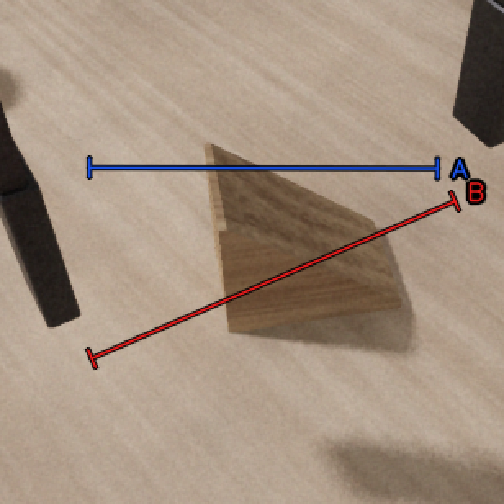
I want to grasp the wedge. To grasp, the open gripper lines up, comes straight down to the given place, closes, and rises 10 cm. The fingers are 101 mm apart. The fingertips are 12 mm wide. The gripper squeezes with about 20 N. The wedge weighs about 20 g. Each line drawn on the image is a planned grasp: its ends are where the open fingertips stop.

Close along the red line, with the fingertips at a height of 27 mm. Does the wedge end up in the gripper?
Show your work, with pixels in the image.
Open fingertips: (91, 358) and (454, 201)
Way in: clear.
The fingers overlap it by 5 mm from their tips.
They meet a corner or a slope.
That's too steep for friction to hold.
Answer: No.
